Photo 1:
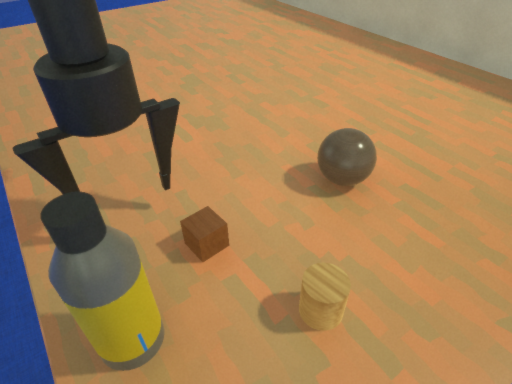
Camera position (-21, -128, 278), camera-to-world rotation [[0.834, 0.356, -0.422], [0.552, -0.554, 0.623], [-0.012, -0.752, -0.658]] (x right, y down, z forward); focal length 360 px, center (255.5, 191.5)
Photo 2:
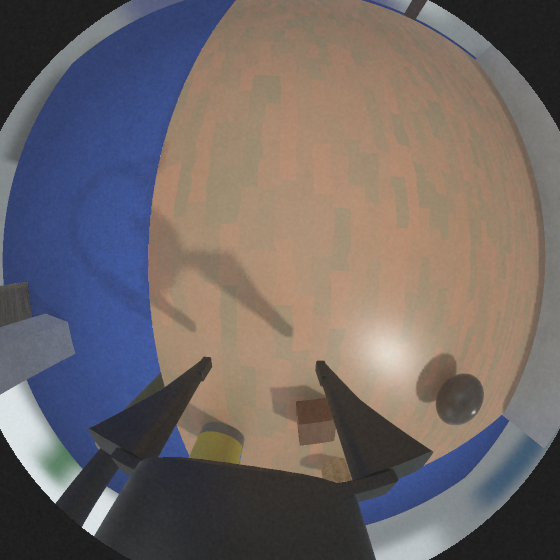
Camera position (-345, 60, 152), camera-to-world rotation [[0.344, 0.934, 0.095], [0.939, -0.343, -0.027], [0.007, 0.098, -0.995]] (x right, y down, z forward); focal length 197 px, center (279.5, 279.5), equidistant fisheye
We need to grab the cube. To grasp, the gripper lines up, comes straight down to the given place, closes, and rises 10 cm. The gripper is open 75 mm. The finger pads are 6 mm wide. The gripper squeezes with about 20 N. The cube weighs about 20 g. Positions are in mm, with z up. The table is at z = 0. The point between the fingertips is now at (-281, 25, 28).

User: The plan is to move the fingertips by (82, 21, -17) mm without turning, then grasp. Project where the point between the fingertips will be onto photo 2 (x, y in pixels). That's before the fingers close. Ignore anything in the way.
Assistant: (317, 415)

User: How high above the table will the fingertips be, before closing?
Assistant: 11 mm

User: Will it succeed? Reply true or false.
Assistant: true
